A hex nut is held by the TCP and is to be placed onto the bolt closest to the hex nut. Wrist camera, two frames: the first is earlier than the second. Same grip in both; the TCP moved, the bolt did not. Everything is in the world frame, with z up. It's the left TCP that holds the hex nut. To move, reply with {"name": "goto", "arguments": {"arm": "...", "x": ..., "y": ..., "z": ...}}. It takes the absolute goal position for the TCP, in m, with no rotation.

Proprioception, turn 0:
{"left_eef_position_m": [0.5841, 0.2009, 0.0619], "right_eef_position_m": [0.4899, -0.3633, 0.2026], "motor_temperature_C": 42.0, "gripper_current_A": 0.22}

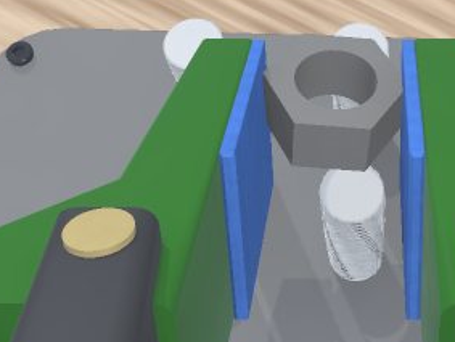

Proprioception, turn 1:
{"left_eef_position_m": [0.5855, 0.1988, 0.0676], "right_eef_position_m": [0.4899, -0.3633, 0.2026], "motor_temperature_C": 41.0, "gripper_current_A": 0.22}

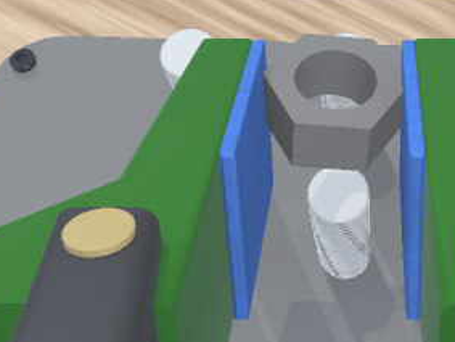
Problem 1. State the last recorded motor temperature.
41.0 C
